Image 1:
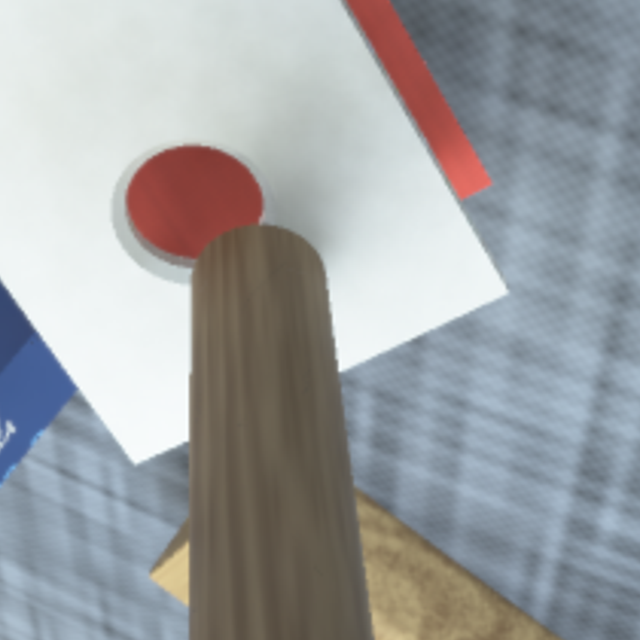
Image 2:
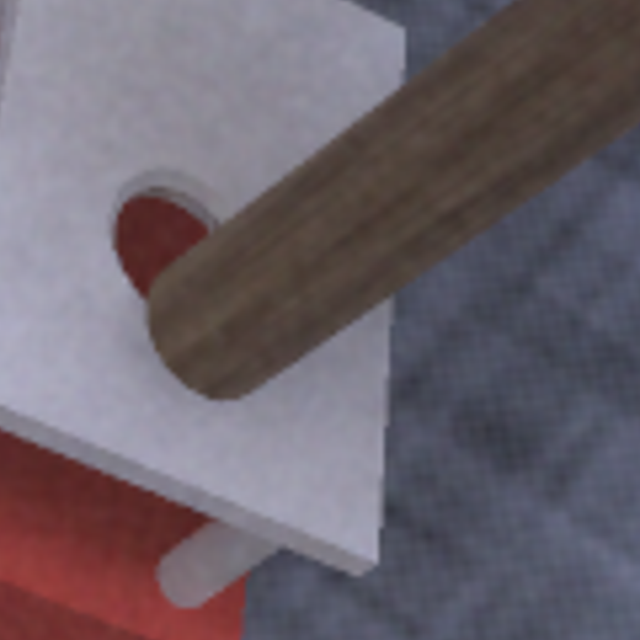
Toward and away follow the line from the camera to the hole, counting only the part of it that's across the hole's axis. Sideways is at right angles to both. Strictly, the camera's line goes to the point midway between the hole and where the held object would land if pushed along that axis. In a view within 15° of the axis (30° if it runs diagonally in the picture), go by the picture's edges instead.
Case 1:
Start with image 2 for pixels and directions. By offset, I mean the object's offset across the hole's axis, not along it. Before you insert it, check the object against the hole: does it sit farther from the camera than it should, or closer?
Closer

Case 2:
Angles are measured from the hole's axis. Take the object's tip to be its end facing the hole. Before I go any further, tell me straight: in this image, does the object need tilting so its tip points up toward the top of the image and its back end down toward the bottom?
No

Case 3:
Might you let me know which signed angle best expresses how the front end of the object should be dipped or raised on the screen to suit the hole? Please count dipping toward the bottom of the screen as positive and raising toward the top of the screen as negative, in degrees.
+2.4°

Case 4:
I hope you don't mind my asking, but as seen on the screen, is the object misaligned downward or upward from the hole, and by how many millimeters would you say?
Downward, 6.2 mm
